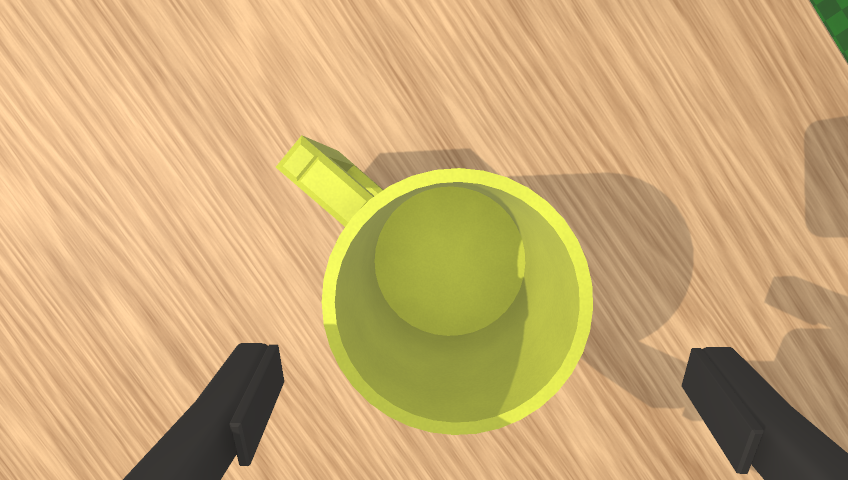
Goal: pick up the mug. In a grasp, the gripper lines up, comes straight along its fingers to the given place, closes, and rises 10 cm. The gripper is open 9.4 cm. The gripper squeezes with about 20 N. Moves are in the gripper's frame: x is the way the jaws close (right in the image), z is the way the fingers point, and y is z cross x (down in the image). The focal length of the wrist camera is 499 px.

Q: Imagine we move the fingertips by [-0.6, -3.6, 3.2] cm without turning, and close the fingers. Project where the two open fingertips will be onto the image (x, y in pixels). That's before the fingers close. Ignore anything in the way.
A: [274, 174] and [634, 173]

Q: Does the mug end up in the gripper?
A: No.
